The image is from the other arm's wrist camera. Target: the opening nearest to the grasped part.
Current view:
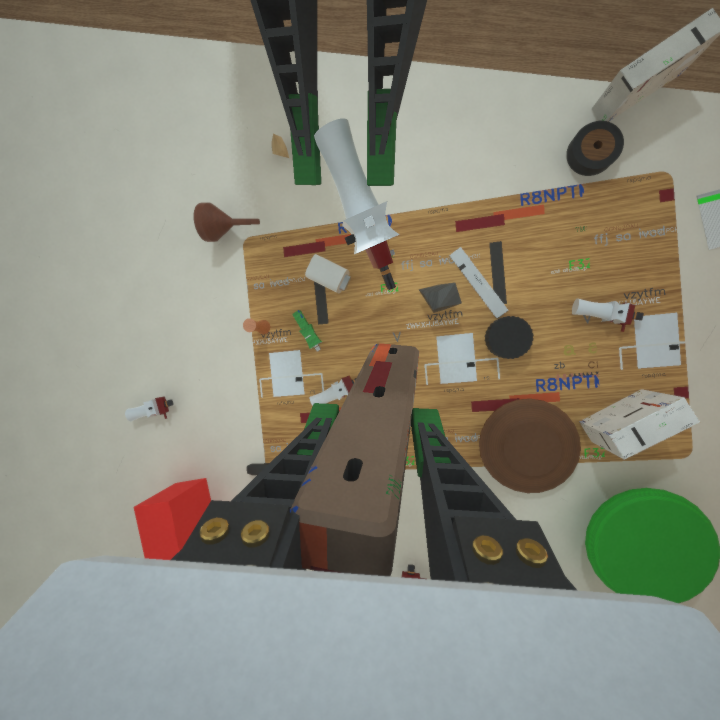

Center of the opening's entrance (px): (393, 350)
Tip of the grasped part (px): (391, 288)
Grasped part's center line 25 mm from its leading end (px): (370, 234)
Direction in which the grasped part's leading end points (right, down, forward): [0.39, 0.88, 0.27]
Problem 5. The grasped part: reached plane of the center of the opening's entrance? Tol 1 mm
No
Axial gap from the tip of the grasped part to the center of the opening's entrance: 29.9 mm
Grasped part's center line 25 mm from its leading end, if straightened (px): (394, 229)
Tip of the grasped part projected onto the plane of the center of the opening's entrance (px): (388, 349)
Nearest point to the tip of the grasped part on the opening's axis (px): (396, 288)
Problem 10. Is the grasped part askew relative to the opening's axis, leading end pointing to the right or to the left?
Right
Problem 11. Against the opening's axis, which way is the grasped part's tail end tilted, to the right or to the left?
Left
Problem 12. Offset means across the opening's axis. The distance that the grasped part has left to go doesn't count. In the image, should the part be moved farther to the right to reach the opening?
Yes
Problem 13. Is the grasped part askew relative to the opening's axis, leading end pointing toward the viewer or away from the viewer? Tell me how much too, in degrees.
2.4° toward
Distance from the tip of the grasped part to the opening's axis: 2.9 mm
